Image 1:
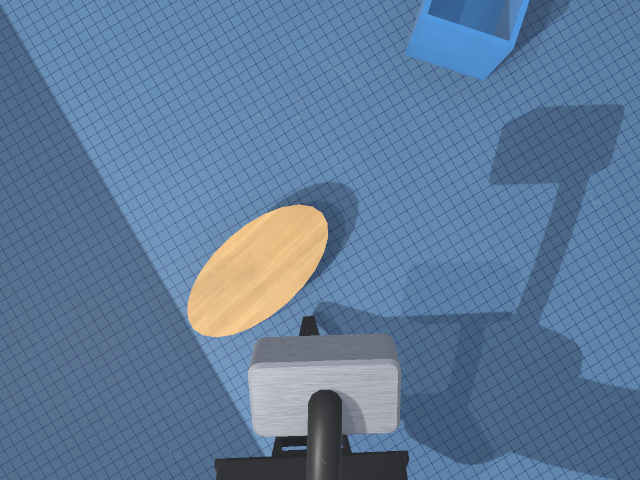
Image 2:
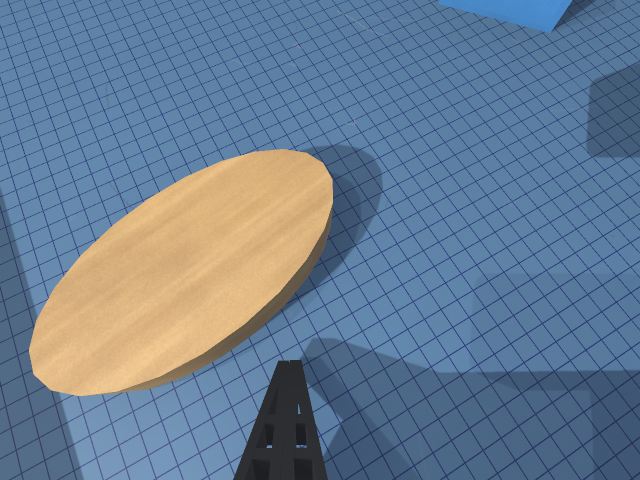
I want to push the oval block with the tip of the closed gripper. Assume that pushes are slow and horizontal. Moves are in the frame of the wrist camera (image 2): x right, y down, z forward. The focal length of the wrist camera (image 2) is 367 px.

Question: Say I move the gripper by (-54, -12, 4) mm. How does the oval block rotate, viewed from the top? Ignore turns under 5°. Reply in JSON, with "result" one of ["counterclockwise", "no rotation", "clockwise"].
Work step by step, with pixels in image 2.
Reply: The push goes from (290, 369) to (147, 334).
In image 2, it goes mostly left.
The center of mass is at (203, 266). Projected to the push's height, it's at (206, 269).
The push's line passes below the center of mass.
Pushing left, below the center of mass, turns it clockwise.
Answer: {"result": "clockwise"}
